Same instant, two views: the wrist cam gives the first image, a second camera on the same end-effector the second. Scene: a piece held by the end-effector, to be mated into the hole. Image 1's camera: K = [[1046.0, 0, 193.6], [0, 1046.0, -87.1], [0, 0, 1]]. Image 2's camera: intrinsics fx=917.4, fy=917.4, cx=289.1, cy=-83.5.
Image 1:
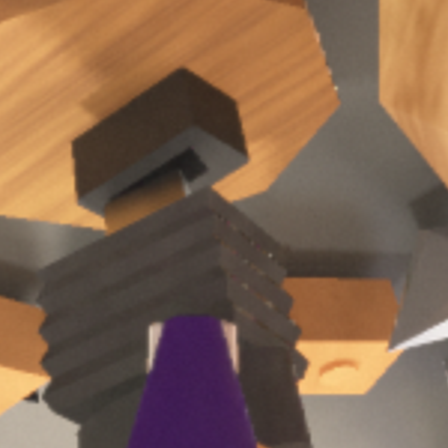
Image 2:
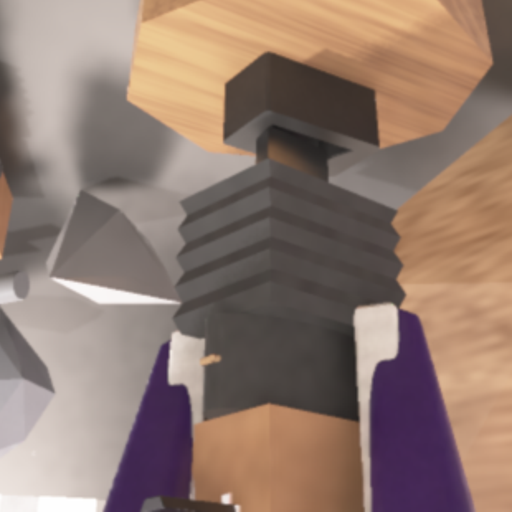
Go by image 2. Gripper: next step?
Twist the piece 9 degrees counterclockwise, as seen from its tail end. Shift the piece 1.8 mm right and 1.4 mm away from the camera. Then push it straight in.
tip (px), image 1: (149, 192)
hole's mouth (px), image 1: (163, 182)
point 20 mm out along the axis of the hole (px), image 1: (188, 340)
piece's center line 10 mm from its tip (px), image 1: (160, 266)
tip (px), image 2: (288, 142)
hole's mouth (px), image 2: (302, 145)
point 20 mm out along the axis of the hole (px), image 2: (305, 295)
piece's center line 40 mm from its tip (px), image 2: (296, 485)
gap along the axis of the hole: 0.2 mm
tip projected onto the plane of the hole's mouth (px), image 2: (288, 141)
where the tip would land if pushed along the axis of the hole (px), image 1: (149, 190)
